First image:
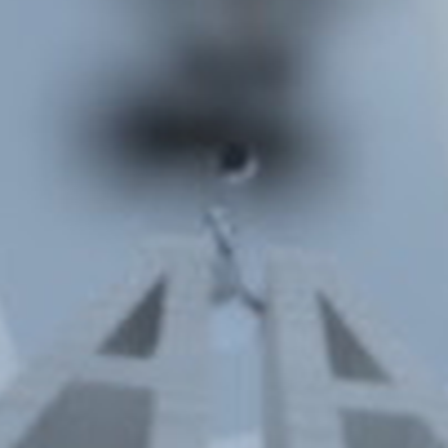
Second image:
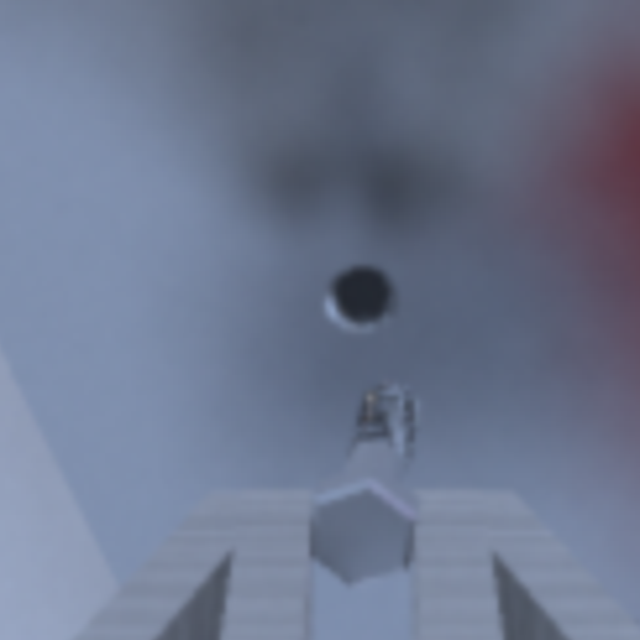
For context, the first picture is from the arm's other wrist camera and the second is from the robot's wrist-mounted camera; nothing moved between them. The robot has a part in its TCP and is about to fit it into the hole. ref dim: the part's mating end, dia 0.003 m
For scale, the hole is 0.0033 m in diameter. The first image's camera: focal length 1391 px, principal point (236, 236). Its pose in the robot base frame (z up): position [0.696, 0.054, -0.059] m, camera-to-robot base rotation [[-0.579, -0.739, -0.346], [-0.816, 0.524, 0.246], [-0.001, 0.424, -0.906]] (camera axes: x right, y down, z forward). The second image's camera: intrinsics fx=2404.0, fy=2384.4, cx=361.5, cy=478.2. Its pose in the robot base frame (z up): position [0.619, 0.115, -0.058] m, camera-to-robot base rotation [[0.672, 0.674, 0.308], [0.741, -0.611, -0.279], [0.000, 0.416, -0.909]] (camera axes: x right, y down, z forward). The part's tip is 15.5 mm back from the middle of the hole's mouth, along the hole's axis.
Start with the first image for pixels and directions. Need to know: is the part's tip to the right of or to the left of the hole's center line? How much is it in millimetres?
left, 1.4 mm
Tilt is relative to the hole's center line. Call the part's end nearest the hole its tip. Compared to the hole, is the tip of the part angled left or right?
Left.
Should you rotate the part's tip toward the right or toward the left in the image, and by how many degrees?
Toward the right, 5°
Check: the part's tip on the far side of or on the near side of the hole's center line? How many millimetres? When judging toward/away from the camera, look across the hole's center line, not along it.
near side, 0.4 mm
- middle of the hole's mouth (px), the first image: (234, 161)
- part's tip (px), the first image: (218, 223)
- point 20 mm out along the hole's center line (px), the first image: (234, 249)
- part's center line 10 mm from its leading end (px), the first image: (226, 281)
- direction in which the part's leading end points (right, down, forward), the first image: [-0.08, -0.48, 0.87]
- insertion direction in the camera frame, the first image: [0.00, -0.42, 0.91]
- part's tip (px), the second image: (390, 409)
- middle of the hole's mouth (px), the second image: (361, 299)
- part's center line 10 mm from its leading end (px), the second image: (374, 479)
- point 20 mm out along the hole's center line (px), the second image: (361, 440)
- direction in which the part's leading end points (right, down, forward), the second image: [0.09, -0.36, 0.93]
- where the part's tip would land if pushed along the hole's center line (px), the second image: (387, 303)
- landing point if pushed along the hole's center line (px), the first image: (220, 157)
